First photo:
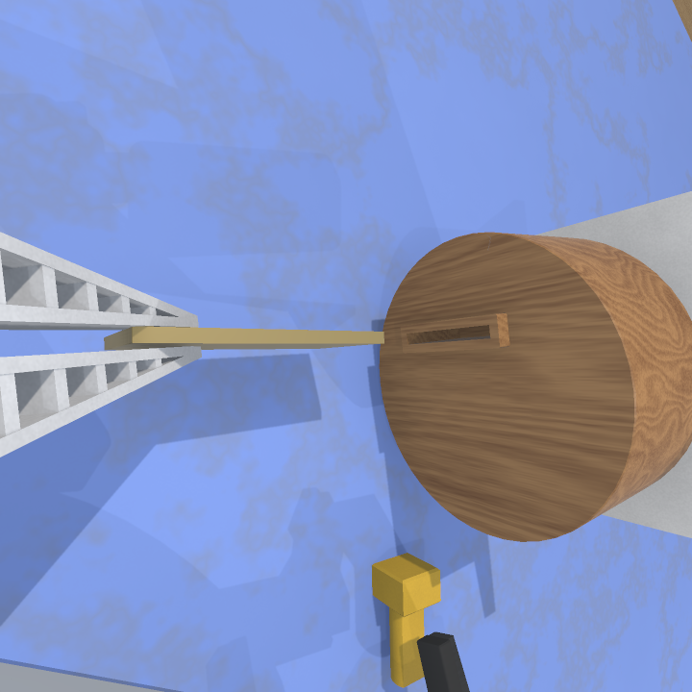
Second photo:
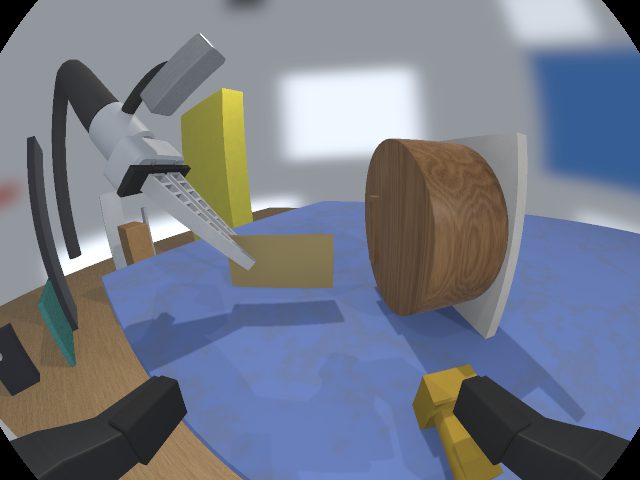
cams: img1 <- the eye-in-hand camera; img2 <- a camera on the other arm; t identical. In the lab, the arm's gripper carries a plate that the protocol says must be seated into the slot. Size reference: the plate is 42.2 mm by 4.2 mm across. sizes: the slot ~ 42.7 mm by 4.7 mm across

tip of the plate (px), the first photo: [348, 341]
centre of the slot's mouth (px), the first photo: [444, 335]
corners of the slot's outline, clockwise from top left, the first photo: [406, 333], [489, 324], [490, 338], [407, 344]
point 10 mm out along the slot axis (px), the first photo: [425, 338]
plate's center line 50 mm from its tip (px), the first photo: [224, 340]
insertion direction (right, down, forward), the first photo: [0.83, -0.09, 0.55]
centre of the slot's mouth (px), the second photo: [371, 230]
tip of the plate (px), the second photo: [333, 261]
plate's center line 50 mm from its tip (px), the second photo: [267, 262]
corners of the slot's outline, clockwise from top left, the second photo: [369, 200], [371, 201], [372, 258], [370, 256]
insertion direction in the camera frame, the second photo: [0.99, -0.09, 0.06]
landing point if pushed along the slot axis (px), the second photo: [370, 257]
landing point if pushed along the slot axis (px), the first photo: [405, 334]
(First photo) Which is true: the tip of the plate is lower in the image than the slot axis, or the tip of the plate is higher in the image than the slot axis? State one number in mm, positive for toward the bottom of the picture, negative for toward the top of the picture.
-2.1
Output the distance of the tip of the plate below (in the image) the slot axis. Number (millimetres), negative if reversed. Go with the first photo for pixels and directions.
-2.1
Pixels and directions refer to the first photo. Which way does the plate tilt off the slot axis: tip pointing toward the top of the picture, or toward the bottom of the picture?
down
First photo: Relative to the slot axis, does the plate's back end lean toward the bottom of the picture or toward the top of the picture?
up
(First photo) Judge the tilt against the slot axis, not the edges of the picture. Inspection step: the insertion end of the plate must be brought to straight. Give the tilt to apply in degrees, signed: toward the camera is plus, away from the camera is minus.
3°
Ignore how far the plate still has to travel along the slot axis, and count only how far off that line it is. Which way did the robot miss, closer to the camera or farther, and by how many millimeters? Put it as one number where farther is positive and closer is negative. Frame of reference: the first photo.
+22.4 mm
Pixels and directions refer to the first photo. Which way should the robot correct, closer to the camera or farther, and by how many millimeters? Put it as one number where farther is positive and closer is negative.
-22.4 mm
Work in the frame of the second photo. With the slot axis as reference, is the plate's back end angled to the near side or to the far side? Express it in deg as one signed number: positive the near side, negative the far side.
-4
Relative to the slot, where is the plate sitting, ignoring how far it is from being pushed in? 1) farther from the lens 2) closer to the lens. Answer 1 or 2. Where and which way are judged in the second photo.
1
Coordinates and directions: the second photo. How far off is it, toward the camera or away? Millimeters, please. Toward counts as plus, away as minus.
-9.1 mm
